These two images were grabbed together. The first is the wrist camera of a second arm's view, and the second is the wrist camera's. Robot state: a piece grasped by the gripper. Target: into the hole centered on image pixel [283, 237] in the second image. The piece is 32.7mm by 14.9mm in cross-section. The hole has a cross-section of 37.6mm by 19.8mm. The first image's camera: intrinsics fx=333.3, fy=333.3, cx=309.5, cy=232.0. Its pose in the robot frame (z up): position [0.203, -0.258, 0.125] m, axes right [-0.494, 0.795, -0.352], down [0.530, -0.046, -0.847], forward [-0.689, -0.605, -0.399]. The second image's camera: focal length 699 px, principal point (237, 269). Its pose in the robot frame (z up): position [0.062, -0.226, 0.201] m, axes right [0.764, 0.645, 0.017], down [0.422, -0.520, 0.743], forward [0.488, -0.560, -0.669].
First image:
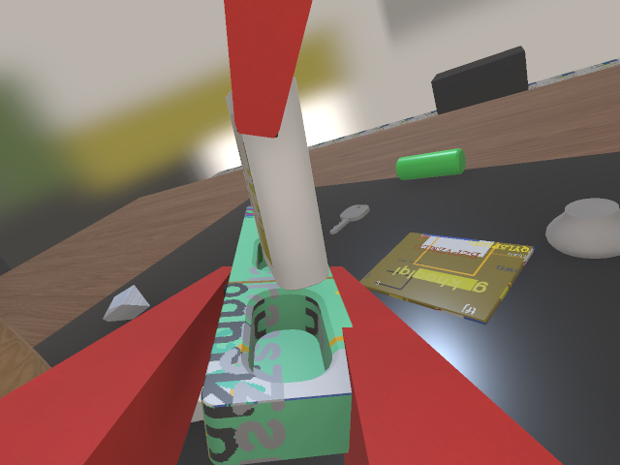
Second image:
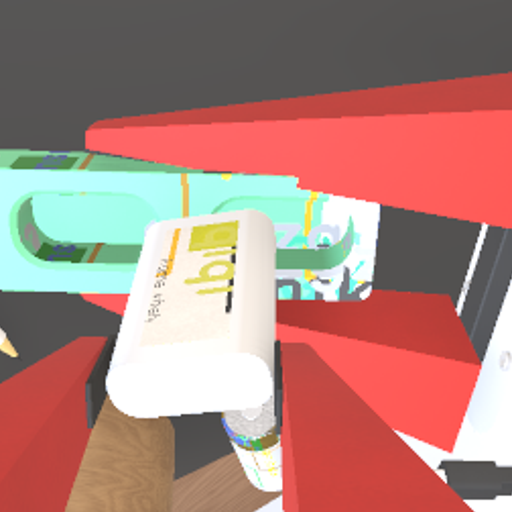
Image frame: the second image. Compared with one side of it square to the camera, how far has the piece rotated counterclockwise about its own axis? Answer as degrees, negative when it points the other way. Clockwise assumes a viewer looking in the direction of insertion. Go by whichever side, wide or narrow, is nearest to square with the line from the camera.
18.9
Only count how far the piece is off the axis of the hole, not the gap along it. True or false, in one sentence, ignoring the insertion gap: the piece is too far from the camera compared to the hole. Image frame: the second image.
False, it is not too far from the camera.
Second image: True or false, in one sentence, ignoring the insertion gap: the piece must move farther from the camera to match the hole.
True, it must move farther from the camera.
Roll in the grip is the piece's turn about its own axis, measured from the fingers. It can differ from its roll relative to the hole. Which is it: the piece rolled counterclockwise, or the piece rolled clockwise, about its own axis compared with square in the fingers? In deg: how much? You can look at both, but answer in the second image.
Counterclockwise, 11.3°
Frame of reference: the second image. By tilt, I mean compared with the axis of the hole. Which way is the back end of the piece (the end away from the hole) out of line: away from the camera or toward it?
Away from the camera
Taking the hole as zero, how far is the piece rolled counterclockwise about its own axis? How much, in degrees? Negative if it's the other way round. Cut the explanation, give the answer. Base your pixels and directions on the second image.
11.2
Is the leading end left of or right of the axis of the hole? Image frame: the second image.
Left
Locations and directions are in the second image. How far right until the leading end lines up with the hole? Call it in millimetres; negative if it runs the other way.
18.6
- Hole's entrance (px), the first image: (288, 324)
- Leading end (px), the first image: (293, 264)
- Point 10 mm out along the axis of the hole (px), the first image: (287, 291)
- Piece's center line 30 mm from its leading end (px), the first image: (273, 168)
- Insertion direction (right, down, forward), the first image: [0.00, 0.95, 0.33]
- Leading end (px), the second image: (210, 239)
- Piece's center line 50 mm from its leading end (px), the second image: (189, 384)
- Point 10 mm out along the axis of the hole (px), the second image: (283, 254)
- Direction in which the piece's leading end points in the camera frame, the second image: [0.05, -0.60, 0.80]
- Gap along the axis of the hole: 8.7 mm
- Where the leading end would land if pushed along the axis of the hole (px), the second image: (213, 225)
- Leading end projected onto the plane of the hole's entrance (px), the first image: (294, 290)
